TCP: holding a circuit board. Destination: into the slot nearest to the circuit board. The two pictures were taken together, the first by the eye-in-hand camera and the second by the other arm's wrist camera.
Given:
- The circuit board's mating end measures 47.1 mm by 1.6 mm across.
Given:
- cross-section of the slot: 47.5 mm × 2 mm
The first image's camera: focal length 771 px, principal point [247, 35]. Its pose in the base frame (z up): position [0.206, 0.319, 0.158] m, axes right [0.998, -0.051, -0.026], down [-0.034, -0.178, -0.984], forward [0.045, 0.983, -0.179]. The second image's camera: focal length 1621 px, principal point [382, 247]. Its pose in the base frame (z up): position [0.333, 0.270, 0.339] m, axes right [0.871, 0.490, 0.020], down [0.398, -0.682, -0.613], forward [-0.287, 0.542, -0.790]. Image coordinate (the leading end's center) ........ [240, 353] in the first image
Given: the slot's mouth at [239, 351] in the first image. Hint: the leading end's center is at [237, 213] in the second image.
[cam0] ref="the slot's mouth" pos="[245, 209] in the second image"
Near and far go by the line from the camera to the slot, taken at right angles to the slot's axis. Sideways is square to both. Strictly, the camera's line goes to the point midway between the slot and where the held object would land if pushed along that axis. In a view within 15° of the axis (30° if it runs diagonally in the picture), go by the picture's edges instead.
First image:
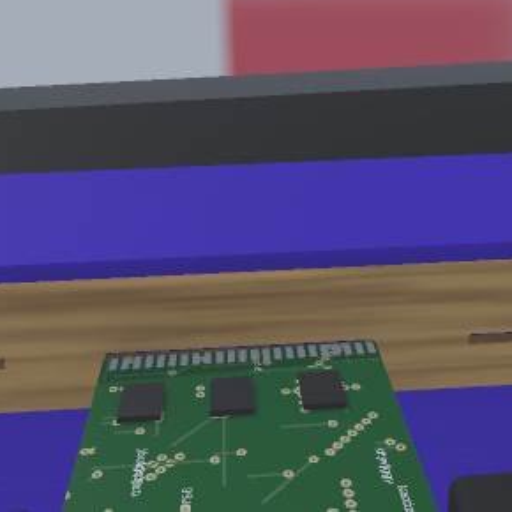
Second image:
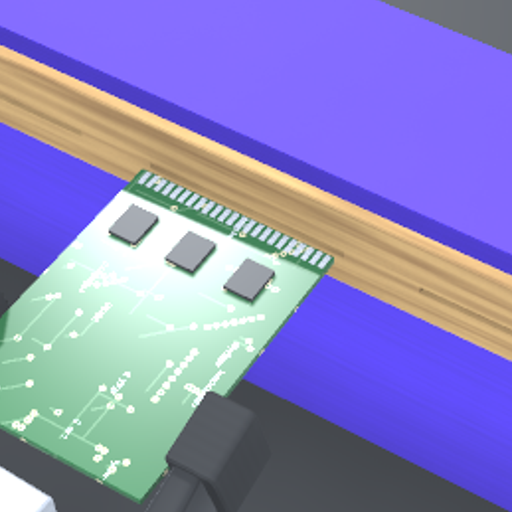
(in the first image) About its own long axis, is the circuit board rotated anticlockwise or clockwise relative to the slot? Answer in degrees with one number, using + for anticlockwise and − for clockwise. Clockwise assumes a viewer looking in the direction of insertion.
1
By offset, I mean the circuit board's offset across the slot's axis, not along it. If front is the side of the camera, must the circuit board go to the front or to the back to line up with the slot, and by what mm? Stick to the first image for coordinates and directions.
To the back, 1.5 mm.
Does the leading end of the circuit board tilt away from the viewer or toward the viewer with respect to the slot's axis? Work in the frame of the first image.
away
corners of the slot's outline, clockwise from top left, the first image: [105, 353], [371, 339], [371, 349], [106, 363]
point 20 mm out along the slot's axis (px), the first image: [245, 427]
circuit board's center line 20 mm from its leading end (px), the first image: [243, 426]
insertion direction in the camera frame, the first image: [-0.05, -0.18, 0.98]
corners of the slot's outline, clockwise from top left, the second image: [149, 162], [343, 251], [343, 257], [150, 168]
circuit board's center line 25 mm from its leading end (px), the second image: [166, 294]
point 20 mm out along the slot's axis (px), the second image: [191, 276]
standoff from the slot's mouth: 2.9 mm
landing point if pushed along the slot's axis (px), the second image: [244, 204]
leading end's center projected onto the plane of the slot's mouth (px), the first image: [239, 343]
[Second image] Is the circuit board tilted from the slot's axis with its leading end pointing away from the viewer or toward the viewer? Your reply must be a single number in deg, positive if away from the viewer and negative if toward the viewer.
2
